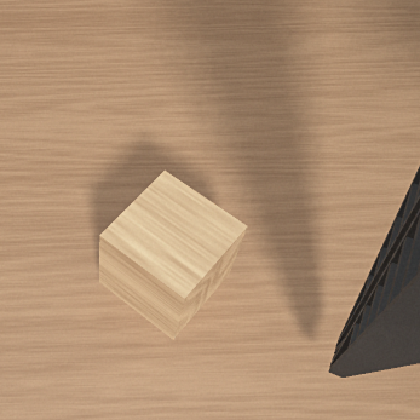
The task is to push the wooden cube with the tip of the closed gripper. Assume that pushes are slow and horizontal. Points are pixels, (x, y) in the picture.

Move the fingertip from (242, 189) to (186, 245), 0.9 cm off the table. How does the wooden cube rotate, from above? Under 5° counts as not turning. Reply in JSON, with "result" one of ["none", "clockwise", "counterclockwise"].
{"result": "none"}
